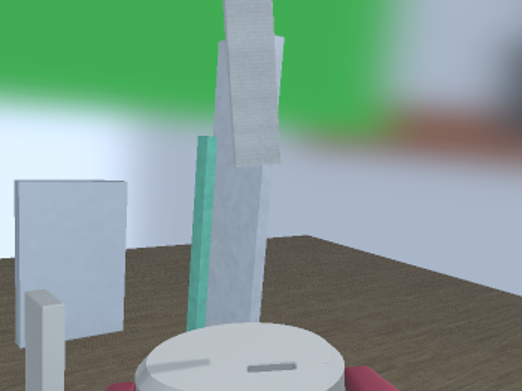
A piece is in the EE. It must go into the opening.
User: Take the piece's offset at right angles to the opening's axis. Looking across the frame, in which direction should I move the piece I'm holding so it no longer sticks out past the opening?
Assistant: To the right.
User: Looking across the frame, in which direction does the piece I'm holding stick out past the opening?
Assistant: To the left.
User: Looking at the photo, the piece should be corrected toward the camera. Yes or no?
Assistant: Yes
